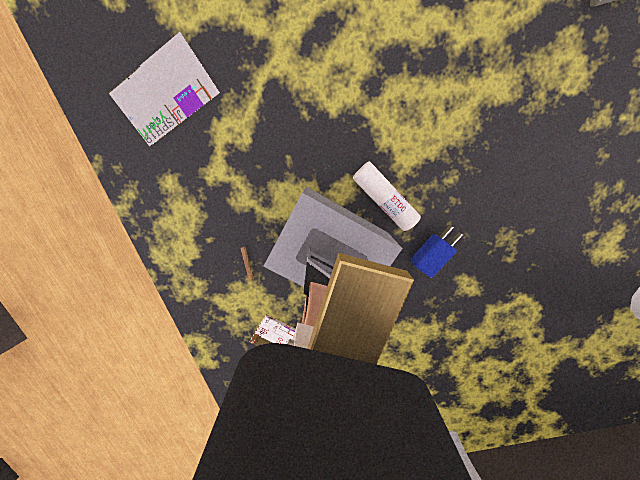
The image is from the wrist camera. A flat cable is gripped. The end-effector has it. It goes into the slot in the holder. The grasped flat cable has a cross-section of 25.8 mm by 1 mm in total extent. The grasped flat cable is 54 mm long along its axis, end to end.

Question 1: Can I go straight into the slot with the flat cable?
Not yet. Twist the flat cable 10 degrees counterclockwise, as seen from its rear end. Move the flat cable 4 mm right and 2 mm farther from the camera. Then guide it straight in.

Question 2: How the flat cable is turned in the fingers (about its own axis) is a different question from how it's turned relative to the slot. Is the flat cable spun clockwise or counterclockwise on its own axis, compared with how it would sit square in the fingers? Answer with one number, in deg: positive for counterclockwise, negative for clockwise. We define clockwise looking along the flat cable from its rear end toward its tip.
-23
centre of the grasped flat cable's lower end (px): x=320, y=266
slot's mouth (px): x=325, y=264
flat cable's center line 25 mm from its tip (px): x=320, y=282
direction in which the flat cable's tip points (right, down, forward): [0.00, -0.31, 0.95]
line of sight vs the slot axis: 23 degrees
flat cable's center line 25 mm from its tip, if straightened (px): x=320, y=281
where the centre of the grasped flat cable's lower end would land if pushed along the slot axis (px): x=320, y=262
